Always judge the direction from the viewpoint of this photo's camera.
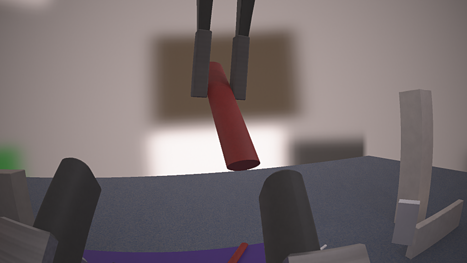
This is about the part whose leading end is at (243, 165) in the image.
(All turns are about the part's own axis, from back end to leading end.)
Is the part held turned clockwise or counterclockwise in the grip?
Counterclockwise
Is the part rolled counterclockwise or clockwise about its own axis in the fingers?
Counterclockwise
